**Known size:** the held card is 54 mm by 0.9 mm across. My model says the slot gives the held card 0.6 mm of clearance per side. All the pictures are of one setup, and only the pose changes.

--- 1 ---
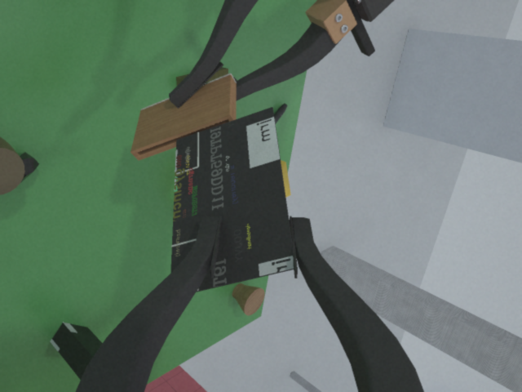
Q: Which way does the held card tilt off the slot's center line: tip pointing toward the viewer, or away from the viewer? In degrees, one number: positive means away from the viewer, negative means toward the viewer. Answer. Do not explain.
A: -5
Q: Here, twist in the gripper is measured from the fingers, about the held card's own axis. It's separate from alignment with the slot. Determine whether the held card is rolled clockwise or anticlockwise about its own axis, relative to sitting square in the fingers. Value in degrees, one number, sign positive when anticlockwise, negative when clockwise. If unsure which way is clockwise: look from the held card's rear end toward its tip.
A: 21
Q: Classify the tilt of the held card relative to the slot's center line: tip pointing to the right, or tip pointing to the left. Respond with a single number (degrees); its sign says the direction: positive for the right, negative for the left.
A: -4
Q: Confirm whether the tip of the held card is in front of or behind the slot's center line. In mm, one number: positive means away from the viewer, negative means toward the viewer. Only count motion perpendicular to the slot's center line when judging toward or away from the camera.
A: -13.9
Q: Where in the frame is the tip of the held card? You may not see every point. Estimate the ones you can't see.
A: (223, 124)
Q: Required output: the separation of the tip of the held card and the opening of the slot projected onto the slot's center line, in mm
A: 0.9 mm

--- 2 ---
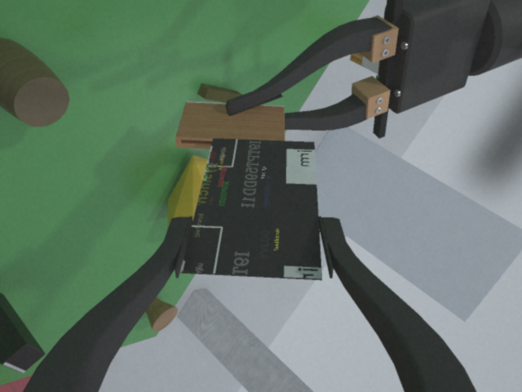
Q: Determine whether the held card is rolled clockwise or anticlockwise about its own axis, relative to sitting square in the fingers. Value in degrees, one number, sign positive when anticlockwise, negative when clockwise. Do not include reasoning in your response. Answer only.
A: 0
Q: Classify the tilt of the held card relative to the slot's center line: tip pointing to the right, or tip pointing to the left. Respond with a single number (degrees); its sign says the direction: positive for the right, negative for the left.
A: 2
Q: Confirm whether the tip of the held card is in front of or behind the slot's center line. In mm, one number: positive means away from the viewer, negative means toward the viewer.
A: -9.3
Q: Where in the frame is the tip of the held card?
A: (263, 140)
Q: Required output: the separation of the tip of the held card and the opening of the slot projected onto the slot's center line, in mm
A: 5.7 mm

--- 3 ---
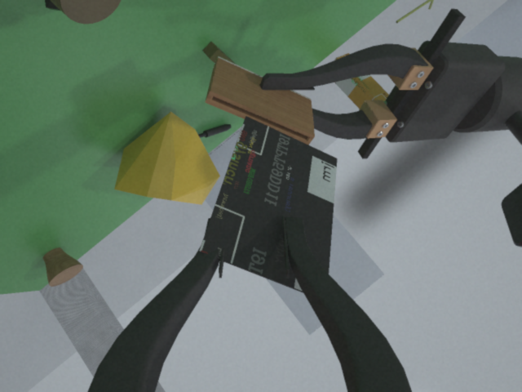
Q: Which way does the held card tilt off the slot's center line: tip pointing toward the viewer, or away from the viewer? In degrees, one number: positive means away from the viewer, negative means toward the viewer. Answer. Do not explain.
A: -1
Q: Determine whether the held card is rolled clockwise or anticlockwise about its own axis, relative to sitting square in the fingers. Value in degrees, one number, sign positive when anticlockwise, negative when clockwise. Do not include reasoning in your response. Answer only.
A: -23
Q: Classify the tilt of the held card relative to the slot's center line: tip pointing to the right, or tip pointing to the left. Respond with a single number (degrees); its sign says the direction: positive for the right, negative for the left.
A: 8
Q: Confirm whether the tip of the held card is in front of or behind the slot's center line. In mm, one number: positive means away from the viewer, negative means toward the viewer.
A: 7.9
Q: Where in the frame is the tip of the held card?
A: (292, 137)
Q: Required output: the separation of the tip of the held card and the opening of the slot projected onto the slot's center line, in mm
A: 5.0 mm
